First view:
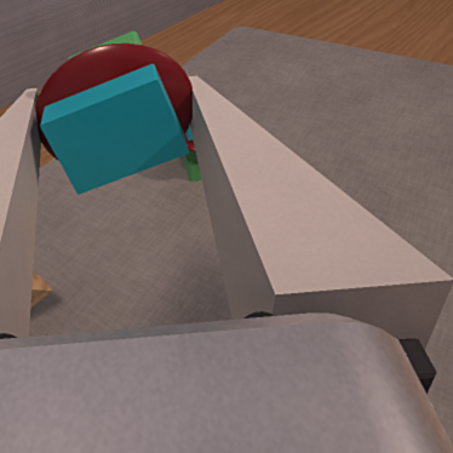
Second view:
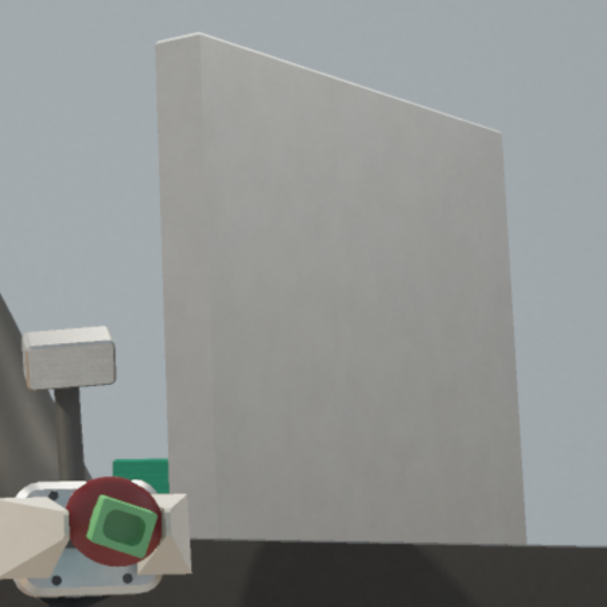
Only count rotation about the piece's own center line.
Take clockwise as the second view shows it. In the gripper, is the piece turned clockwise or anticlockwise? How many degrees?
Clockwise, 19°
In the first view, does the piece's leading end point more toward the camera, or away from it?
Away
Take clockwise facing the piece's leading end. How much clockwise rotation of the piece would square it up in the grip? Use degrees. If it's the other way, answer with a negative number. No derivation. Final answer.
-19
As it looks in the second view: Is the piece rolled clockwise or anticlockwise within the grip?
Clockwise
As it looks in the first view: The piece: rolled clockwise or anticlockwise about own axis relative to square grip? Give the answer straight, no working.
Anticlockwise
